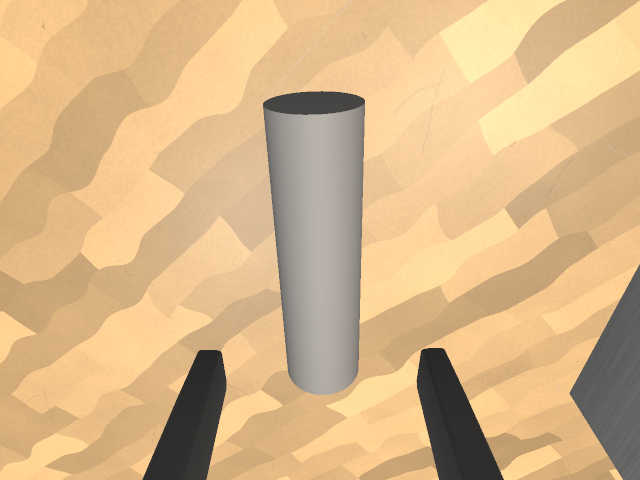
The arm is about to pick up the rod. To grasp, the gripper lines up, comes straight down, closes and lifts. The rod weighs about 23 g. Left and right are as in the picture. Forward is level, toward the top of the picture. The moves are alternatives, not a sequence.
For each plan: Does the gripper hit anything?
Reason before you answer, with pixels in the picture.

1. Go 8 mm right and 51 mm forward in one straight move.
Path of the gripper's tip: (321, 366) to (355, 205)
Height above the table: 12 mm to 12 mm
Nothing is in the way.
Answer: No

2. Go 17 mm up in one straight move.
Path of the gripper's tip: (321, 366) to (321, 416)
Height above the table: 12 mm to 29 mm
Nothing is in the way.
Answer: No
